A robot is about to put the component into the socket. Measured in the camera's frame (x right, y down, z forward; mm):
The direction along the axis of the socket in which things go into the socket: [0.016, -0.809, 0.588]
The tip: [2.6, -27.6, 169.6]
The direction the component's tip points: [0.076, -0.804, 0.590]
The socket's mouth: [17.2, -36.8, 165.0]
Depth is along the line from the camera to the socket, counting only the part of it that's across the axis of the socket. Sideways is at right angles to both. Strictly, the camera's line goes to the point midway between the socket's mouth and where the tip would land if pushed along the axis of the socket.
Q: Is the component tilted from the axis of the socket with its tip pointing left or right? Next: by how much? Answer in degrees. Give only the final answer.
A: Right, 3 deg
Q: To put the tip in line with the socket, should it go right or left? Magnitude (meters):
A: Right, 0.0151 m
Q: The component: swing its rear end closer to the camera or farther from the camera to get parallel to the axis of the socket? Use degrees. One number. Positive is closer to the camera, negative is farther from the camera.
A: 0
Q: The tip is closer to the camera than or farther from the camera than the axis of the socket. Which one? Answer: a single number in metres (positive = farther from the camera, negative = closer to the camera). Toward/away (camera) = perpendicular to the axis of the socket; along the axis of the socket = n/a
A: 0.0082
